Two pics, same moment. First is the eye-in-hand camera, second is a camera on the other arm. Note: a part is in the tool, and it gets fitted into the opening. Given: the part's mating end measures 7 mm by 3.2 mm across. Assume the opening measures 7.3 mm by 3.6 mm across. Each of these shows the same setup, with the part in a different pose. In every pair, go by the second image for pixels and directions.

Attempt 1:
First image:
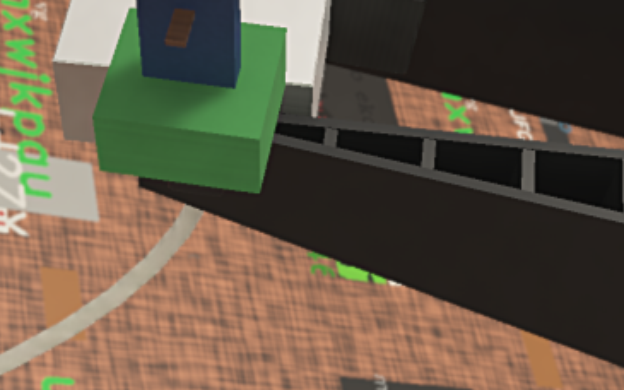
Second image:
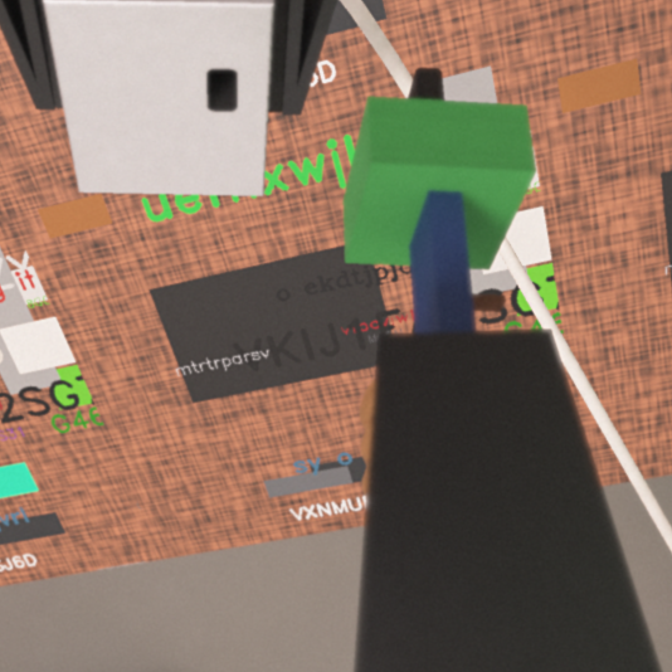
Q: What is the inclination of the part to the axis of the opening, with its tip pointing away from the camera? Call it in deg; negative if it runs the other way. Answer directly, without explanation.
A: 0

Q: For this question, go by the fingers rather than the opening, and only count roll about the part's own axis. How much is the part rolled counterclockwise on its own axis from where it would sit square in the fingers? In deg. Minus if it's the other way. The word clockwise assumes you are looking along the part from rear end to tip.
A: -9

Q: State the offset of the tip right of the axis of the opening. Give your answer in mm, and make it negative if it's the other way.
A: +24.8

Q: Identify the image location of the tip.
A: [423, 87]

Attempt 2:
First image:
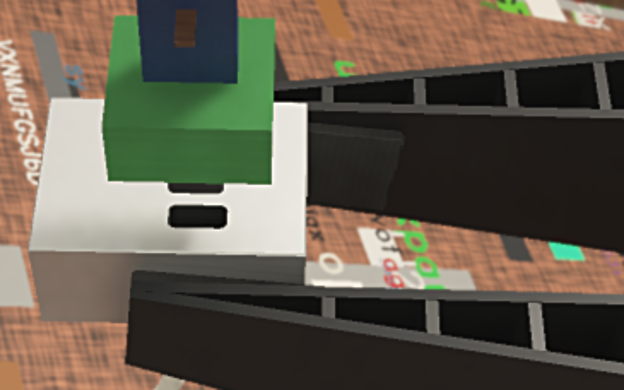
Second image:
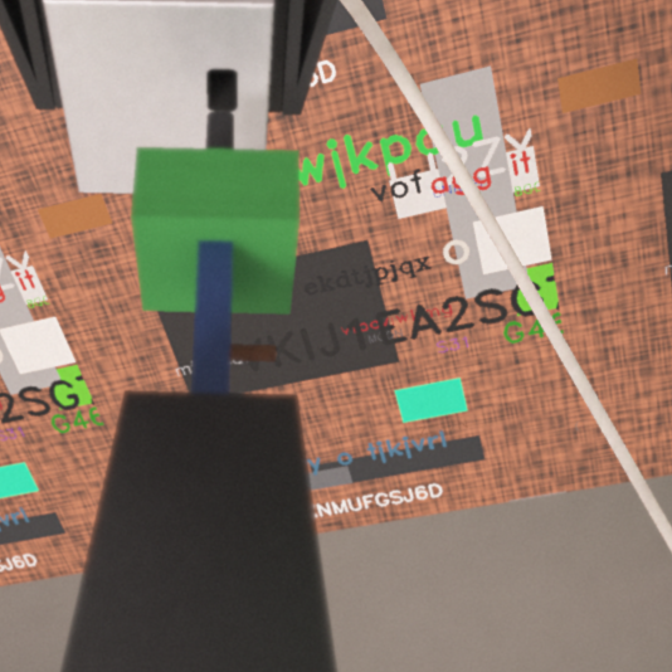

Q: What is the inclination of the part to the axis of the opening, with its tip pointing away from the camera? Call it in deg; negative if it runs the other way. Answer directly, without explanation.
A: 0

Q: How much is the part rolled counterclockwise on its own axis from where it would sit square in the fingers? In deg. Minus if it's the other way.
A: 0

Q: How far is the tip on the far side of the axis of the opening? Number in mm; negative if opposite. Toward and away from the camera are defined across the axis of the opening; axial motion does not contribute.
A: 0.0

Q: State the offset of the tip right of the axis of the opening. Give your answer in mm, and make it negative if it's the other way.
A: 0.0

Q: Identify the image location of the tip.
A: [220, 130]

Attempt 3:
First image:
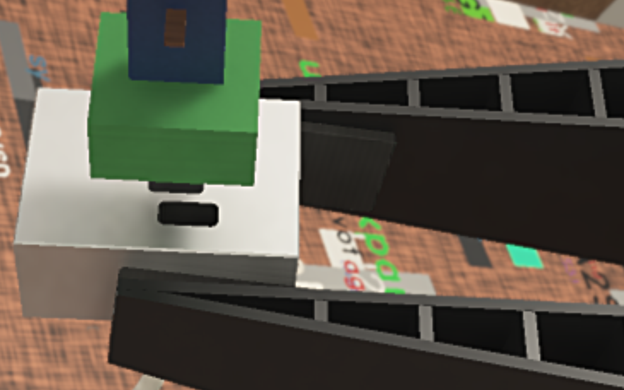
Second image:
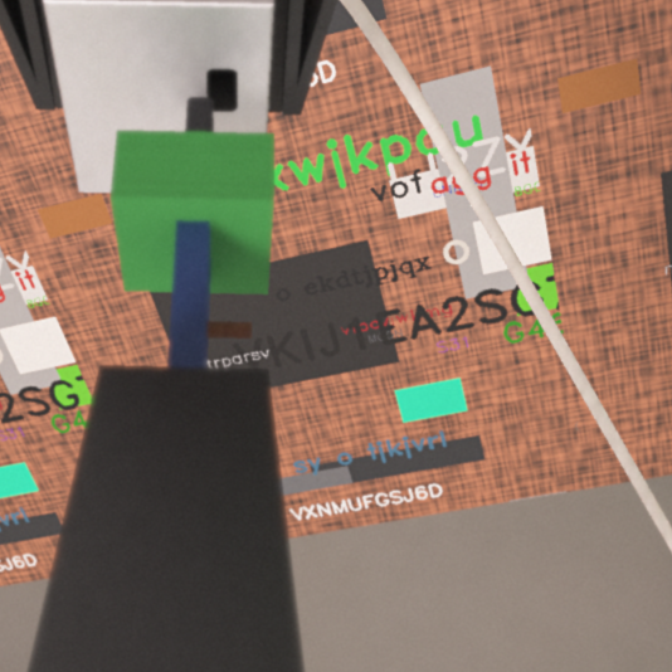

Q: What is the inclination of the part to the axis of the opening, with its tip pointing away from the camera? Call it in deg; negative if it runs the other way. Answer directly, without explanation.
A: 0

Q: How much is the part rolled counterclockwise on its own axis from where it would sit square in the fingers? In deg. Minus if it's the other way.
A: 0

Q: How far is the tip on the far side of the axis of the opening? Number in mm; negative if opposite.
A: +1.8

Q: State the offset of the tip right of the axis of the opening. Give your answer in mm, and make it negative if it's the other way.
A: -2.5

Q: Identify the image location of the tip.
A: [200, 115]

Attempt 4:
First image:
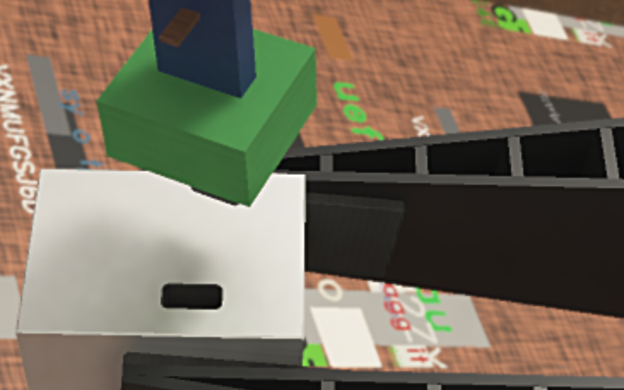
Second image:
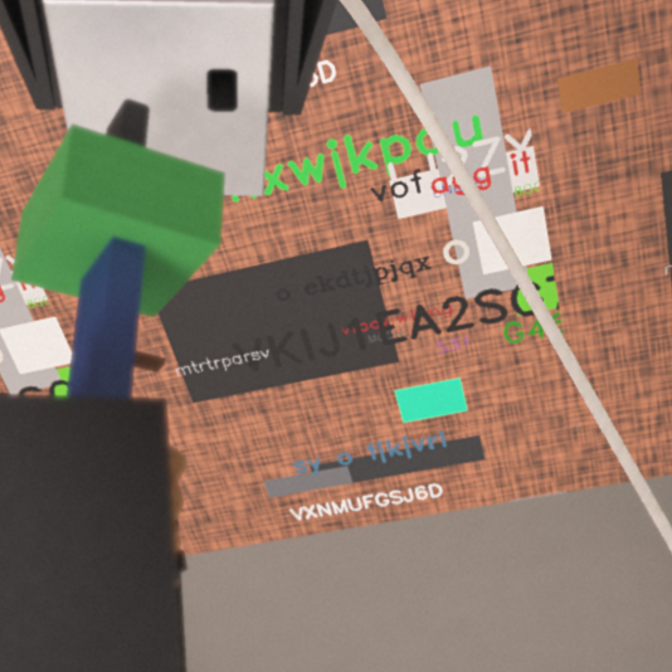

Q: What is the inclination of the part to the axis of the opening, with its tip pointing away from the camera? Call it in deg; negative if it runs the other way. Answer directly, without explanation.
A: -3

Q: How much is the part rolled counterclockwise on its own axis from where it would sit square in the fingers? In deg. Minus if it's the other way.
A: -26

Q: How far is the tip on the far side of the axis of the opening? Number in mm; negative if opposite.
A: -2.2

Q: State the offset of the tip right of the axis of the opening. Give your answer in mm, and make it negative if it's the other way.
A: -11.2

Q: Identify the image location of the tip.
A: [127, 117]

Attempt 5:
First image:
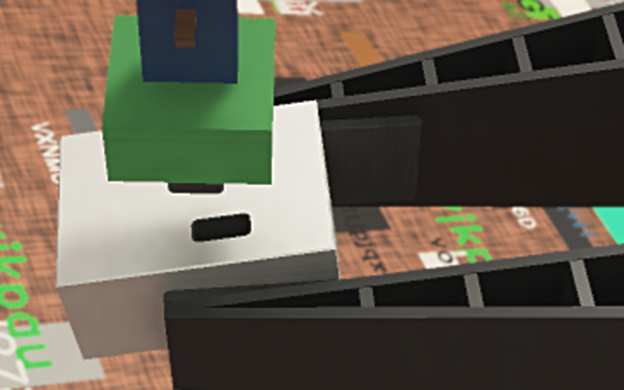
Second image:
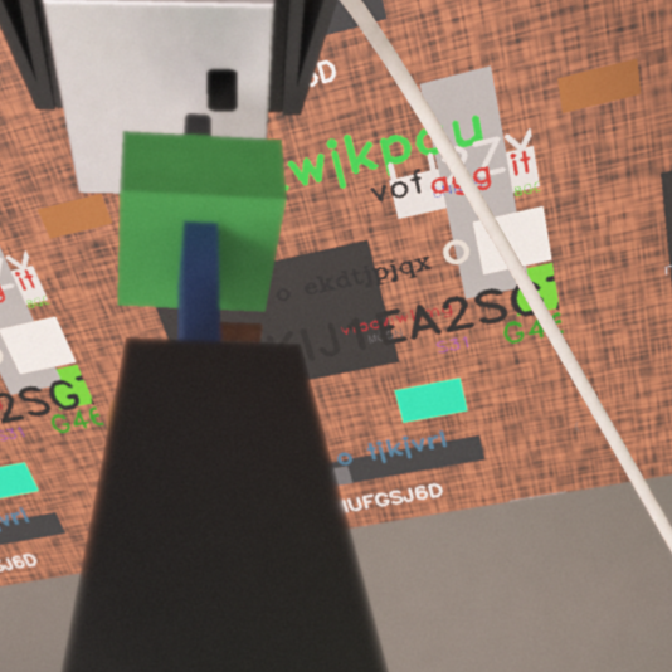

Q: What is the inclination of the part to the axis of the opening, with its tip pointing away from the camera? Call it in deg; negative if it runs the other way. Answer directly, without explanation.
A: +8

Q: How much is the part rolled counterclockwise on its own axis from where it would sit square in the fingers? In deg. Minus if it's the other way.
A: 0

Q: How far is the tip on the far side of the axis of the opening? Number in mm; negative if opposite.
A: +2.3

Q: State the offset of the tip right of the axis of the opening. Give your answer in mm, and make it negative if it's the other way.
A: -3.0

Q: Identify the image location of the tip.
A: [196, 134]
